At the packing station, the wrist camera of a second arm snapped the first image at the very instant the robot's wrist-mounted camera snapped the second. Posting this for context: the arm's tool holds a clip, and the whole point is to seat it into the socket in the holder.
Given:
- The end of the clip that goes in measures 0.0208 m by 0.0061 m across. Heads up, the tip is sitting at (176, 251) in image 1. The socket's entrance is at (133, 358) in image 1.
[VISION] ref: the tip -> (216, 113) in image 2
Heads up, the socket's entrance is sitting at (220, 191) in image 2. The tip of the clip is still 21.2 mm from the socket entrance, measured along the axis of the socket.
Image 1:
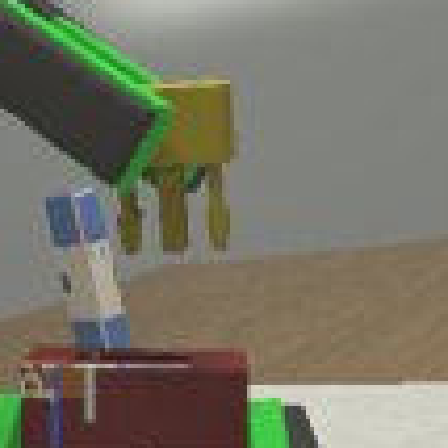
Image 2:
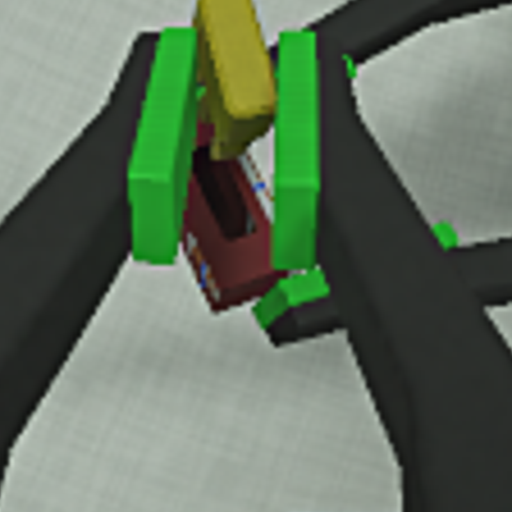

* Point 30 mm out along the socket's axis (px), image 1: (134, 203)
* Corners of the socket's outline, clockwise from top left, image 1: (77, 352), (191, 355), (191, 363), (72, 360)
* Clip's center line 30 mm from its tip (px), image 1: (164, 92)
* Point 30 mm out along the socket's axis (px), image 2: (230, 133)
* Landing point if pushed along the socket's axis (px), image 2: (210, 156)
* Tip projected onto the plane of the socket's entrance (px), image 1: (176, 360)
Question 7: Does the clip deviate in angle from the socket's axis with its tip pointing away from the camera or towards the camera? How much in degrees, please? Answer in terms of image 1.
Away, 2 degrees
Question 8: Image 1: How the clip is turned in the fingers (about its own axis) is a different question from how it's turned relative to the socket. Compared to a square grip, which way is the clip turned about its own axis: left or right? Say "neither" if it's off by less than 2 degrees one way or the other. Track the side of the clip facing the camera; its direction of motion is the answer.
Right
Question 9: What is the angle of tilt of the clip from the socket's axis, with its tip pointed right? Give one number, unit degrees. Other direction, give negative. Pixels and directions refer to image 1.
+5
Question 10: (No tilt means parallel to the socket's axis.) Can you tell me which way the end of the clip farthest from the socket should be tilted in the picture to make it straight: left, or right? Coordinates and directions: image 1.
Right
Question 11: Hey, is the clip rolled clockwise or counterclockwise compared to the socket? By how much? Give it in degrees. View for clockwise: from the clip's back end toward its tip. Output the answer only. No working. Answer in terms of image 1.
Clockwise, 9 degrees
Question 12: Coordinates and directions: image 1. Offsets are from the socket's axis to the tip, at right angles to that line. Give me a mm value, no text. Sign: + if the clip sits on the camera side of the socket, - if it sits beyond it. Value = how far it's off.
1.6
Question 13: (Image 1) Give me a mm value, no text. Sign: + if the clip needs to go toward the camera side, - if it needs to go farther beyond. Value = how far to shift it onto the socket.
-1.6
